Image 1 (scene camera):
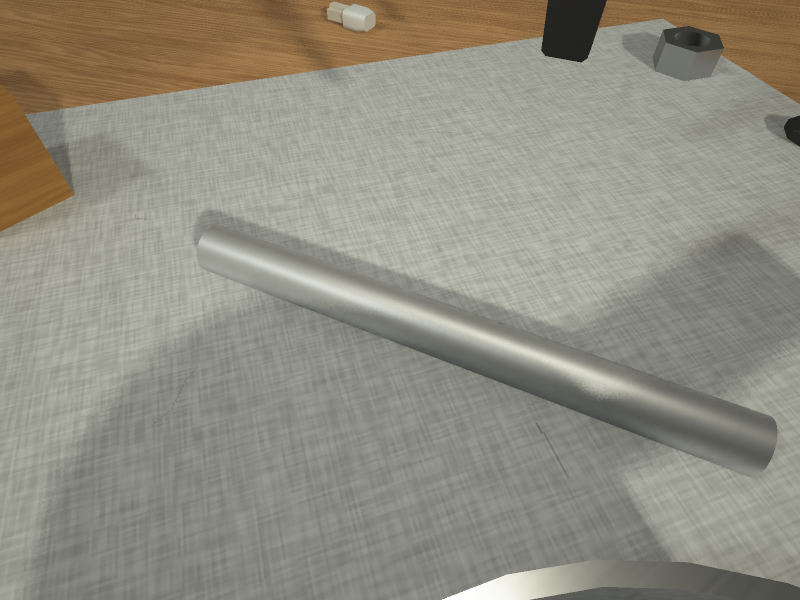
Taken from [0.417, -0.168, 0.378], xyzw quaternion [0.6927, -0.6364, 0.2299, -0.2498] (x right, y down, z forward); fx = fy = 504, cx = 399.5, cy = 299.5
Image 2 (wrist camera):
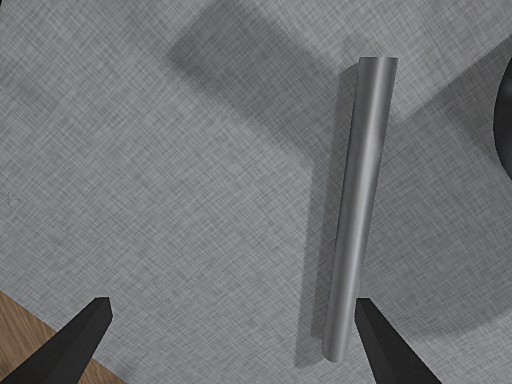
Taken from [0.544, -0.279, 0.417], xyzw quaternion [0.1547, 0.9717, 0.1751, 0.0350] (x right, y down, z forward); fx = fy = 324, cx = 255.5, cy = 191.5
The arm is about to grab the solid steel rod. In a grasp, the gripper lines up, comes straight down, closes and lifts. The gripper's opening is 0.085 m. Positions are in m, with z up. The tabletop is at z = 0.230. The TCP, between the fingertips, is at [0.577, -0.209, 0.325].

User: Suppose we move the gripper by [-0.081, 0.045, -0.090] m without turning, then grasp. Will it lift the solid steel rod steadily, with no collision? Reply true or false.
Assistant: true

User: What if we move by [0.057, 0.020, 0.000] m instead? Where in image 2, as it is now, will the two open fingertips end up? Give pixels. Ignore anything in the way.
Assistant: [2, 382] and [219, 383]

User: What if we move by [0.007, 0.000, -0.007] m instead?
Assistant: [102, 299] and [332, 299]

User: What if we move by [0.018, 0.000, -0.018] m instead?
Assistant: [90, 287] and [298, 288]

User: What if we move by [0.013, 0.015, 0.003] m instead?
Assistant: [94, 351] and [330, 352]

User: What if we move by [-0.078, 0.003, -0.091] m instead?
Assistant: [300, 171] and [446, 171]

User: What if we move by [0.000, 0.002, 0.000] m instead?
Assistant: [113, 310] and [356, 311]
